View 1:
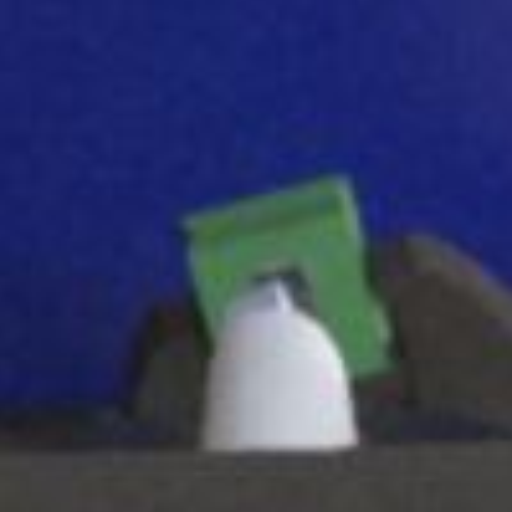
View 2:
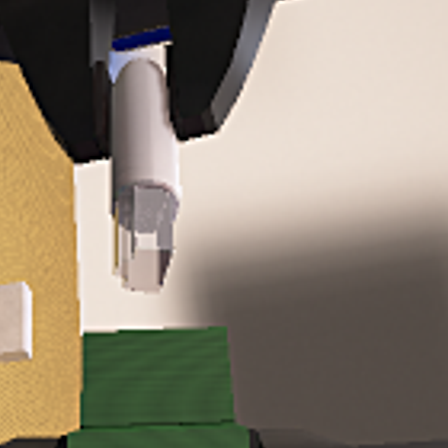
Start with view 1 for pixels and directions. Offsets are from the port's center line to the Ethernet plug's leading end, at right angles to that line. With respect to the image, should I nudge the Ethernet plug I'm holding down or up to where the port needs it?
down
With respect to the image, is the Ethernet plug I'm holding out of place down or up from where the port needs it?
up
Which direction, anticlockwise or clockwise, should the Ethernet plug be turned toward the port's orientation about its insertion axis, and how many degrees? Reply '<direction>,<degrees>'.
clockwise,13
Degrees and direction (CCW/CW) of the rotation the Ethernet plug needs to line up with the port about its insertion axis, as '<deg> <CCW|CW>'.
13 CW
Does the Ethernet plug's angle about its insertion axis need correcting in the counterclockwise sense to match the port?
No.
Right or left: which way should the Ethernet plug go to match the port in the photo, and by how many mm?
Right, 2 mm
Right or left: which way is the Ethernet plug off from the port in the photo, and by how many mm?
Left, 2 mm
